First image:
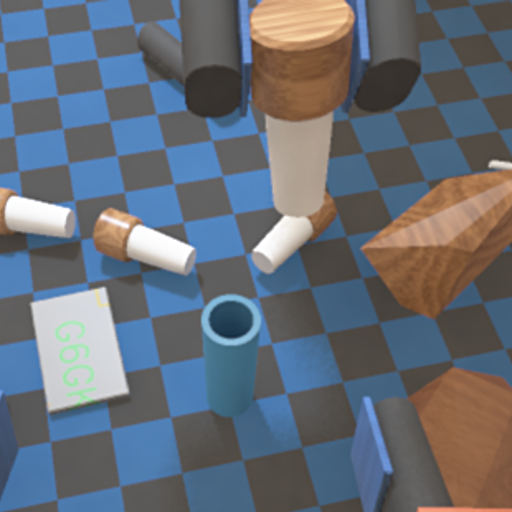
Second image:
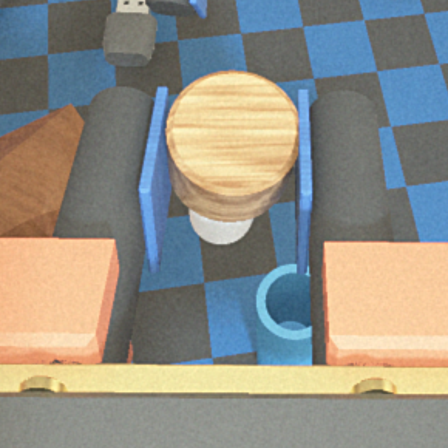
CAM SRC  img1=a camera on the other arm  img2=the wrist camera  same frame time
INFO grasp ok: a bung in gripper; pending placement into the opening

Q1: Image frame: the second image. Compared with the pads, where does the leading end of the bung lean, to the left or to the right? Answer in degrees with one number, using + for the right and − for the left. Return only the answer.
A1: -5
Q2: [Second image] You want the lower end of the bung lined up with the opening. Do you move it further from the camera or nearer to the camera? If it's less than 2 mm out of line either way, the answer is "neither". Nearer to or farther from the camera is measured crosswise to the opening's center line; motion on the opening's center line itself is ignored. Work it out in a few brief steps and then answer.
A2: The second image: leading end at (221, 213), opening at (294, 300)
The first image: leading end at (298, 200), opening at (231, 319)
Let g be the gap along the axis, d the offset away from the second image's camera, and s the offset to the right in the second image
s ≈ -15.9 mm
In the second image it looks 14.6 mm out along the axis: 0.31 g + 0.94 d + 0.12 s = 14.6
In the first image it looks 28.9 mm out along the axis: 0.54 g - 0.84 d - 0.08 s = 28.9
Solving: g = 51.9 mm, d = 0.5 mm
Answer: neither
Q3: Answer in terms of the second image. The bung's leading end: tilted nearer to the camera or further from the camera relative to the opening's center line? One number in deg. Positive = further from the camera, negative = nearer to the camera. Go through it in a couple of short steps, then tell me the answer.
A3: If it were straight, the bung would be seen about 24° from end-on
It's seen about 17° from end-on
Its rear end leans 24 - 17 = 7° nearer to the camera, so its leading end points further from the camera
Answer: 7
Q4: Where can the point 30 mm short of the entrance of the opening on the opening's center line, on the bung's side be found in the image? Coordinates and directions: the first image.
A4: (232, 260)
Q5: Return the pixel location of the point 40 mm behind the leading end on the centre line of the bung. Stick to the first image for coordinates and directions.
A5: (299, 26)
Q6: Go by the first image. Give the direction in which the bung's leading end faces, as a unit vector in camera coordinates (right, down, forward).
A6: [0.09, 0.50, 0.86]
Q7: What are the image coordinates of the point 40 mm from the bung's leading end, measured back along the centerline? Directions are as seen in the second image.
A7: (234, 134)
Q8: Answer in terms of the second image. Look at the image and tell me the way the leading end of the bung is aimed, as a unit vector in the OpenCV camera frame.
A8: [-0.13, 0.40, 0.91]
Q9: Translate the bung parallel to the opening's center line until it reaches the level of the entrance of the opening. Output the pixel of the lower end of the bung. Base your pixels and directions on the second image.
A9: (230, 299)
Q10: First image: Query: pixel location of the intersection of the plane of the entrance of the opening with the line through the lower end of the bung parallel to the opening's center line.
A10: (280, 317)
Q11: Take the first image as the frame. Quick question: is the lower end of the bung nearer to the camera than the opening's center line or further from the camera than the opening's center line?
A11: Further
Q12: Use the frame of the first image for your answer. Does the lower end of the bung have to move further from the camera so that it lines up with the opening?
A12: No
